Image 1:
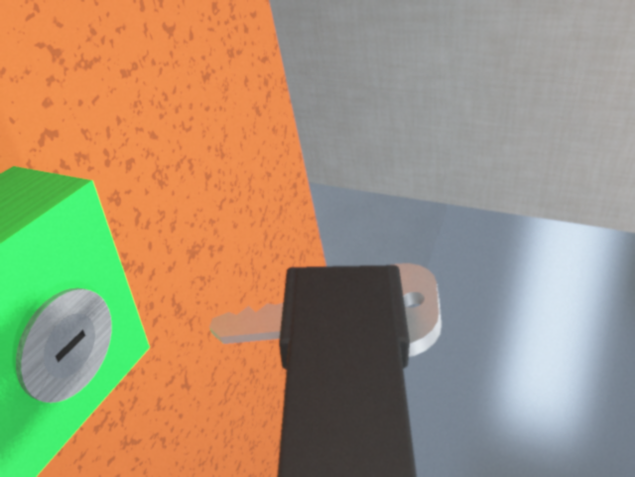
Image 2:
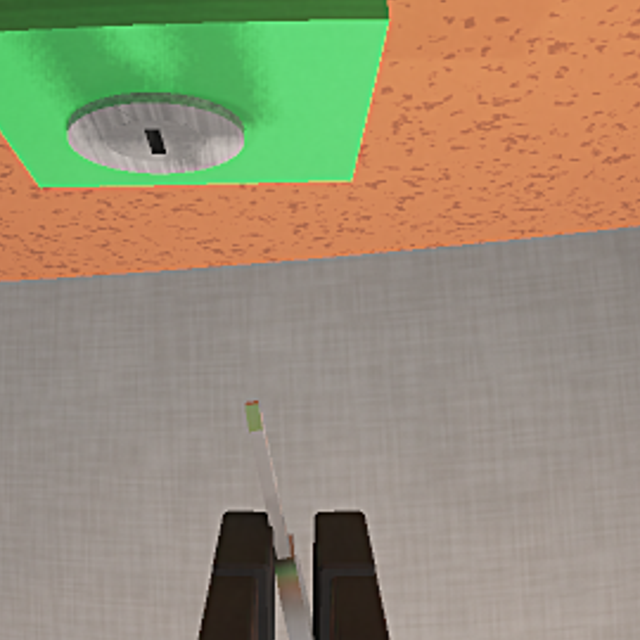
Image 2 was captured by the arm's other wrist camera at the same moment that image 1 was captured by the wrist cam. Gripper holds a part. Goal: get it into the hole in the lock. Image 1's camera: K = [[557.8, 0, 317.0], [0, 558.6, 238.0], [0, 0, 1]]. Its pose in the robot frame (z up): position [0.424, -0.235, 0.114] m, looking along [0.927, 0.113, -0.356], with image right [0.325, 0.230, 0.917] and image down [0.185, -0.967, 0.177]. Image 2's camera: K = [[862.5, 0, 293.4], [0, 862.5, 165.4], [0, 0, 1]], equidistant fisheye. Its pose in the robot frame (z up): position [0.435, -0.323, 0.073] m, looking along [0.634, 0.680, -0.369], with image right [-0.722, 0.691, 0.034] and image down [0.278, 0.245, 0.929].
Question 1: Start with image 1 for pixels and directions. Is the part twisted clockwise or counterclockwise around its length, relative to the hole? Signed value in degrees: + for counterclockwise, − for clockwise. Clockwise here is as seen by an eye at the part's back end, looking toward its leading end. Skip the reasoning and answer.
+1

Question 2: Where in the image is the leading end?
(212, 326)

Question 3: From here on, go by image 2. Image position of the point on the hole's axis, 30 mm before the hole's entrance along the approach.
(152, 356)

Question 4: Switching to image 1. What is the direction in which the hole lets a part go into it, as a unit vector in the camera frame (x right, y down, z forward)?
[-0.92, -0.18, 0.36]

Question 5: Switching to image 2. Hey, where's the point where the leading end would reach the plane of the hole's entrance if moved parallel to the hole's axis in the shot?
(246, 153)

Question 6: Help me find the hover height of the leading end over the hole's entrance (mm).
36

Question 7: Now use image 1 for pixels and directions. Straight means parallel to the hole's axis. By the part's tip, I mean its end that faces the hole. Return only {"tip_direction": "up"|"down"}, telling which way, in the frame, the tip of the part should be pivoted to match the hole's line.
{"tip_direction": "up"}

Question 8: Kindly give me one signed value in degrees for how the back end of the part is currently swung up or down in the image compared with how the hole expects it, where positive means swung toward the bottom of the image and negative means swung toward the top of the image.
-19°

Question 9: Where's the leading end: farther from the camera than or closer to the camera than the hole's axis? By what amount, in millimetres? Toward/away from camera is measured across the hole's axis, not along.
7 mm closer

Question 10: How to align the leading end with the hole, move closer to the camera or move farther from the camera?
Farther

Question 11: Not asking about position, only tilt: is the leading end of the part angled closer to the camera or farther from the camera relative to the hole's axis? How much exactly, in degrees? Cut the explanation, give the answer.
2° closer

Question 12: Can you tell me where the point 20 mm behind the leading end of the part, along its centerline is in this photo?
(314, 315)

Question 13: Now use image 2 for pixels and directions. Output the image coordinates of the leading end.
(251, 403)

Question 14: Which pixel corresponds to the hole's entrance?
(155, 141)

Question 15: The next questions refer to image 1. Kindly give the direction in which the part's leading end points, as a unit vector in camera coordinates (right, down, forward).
[-0.96, 0.13, 0.23]

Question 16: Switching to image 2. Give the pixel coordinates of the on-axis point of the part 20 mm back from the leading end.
(281, 541)

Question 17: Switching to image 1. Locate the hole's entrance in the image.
(70, 345)

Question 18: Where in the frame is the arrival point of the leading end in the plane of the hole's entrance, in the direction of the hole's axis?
(68, 286)

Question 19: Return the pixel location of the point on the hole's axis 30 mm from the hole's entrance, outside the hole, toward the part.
(185, 382)
